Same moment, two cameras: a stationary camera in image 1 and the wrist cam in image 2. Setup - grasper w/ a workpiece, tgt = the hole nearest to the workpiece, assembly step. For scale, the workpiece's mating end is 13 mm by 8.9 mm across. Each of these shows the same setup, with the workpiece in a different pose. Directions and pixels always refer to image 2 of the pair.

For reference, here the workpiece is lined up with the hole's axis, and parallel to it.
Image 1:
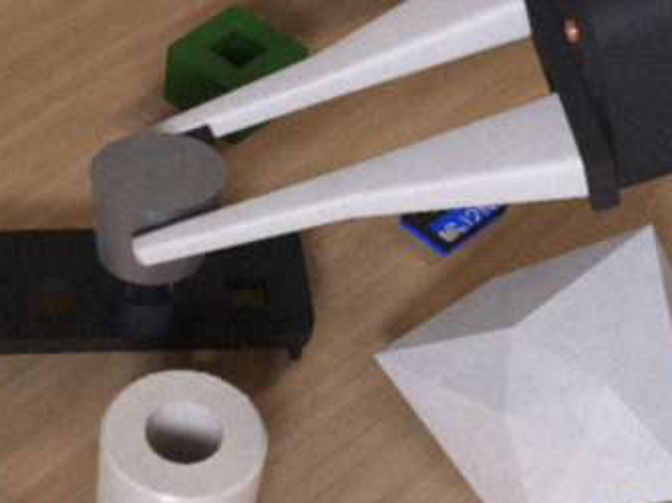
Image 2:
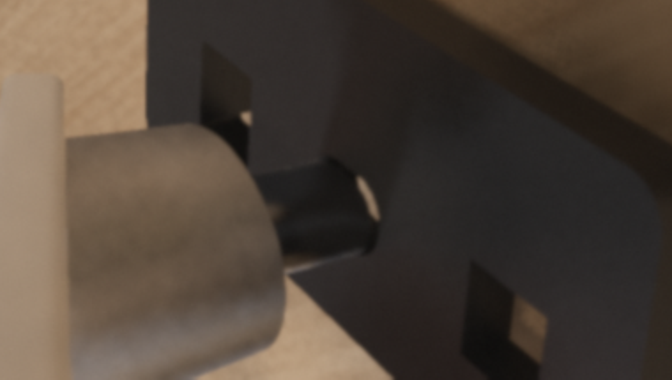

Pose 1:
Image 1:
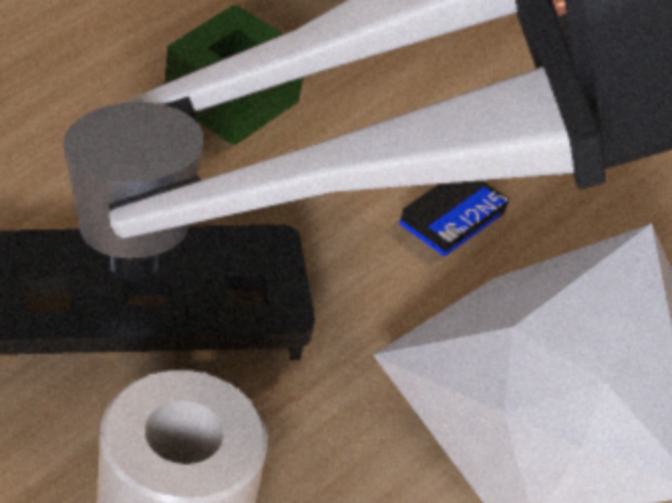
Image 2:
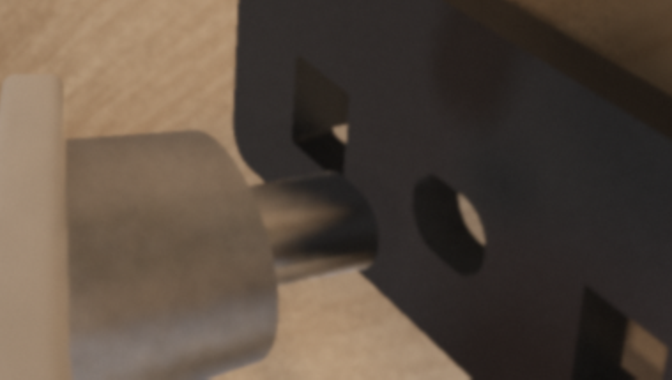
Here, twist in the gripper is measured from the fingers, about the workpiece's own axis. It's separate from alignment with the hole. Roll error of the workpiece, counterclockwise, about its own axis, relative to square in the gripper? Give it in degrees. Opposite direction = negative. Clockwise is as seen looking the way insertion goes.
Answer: 0
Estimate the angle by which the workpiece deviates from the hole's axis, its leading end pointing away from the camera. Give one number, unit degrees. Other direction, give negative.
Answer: -3
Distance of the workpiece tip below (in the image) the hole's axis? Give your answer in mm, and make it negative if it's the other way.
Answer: -3
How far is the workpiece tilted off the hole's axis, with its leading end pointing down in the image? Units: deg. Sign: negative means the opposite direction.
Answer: 2
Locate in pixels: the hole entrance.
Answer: (447, 224)
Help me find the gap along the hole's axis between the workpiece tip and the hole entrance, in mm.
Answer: 10 mm
